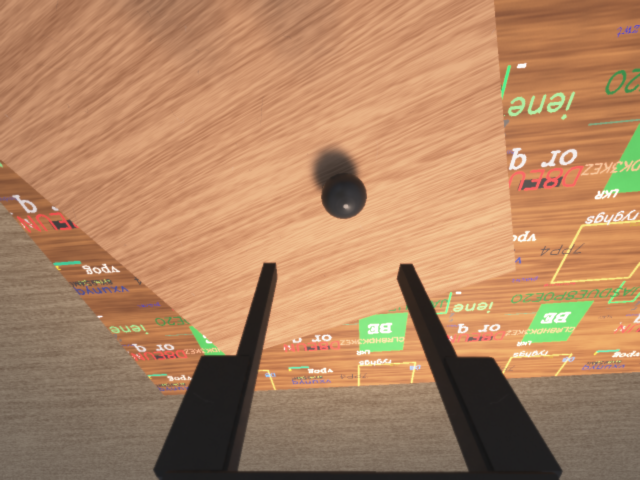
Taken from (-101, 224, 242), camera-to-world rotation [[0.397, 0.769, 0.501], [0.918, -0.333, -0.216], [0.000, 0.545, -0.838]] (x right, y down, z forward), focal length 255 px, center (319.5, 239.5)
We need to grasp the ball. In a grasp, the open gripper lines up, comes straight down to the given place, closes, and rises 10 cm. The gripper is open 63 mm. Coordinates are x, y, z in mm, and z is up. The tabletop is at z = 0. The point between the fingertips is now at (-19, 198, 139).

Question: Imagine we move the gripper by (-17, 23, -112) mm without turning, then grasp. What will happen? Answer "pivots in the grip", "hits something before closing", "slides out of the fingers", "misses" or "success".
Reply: misses

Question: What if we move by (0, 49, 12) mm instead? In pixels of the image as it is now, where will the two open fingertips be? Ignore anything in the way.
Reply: (371, 252) and (514, 253)

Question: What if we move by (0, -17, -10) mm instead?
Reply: (252, 267) and (363, 268)

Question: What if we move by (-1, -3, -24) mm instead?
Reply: (276, 244) and (381, 245)

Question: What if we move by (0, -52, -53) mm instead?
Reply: (224, 245) and (310, 246)

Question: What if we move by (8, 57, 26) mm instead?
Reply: (402, 282) and (558, 283)

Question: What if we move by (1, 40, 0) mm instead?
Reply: (349, 246) and (478, 247)

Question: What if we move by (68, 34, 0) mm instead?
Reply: (376, 330) and (476, 330)

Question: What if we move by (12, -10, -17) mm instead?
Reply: (276, 270) and (379, 270)
